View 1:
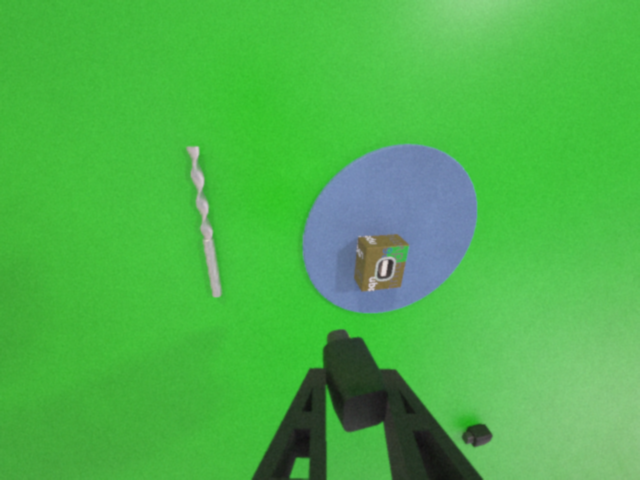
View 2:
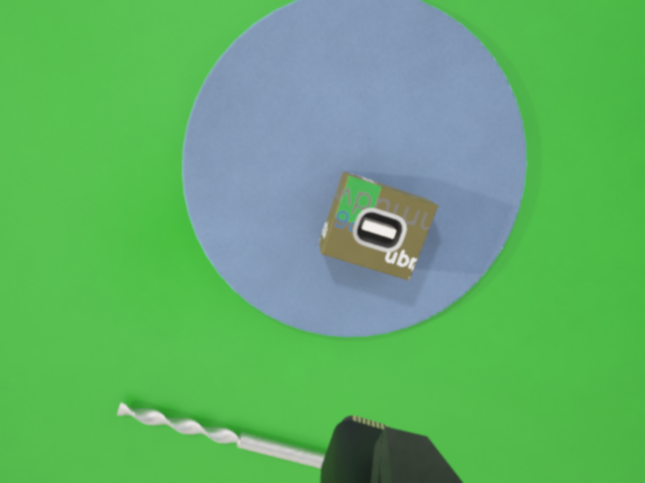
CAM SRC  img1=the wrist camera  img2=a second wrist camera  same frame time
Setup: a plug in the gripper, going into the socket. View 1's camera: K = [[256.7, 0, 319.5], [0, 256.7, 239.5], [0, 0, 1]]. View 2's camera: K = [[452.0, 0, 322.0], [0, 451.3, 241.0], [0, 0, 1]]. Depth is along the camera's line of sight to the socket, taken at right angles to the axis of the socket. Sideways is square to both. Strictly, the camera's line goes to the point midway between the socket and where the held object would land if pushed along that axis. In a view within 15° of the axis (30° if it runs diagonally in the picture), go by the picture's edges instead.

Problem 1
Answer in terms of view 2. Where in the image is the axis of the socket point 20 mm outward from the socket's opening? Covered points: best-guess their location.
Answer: (396, 252)

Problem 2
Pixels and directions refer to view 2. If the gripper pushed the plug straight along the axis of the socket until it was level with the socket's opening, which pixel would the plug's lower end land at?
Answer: (345, 347)

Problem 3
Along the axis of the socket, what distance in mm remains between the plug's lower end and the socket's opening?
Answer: 34.9 mm

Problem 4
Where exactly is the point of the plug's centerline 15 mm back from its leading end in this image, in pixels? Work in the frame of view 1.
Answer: (352, 380)

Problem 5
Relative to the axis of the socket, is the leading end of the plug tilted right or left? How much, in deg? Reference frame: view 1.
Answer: 4° left

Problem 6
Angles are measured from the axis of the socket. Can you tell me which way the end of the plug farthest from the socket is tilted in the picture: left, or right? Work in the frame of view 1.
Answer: Right

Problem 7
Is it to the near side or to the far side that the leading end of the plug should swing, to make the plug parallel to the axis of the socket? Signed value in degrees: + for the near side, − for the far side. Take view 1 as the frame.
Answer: 5

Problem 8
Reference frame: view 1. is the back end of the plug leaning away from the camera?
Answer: no

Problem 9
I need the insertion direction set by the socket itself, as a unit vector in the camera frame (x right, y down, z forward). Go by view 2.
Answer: [-0.05, -0.25, 0.97]

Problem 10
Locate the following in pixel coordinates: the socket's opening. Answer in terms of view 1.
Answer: (385, 269)

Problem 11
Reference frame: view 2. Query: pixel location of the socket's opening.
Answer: (379, 230)

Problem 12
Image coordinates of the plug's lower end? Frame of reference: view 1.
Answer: (337, 341)

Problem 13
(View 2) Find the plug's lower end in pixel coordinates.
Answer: (364, 435)

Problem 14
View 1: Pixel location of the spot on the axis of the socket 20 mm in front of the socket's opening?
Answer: (406, 296)

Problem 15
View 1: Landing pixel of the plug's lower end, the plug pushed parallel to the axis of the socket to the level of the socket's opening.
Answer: (316, 280)
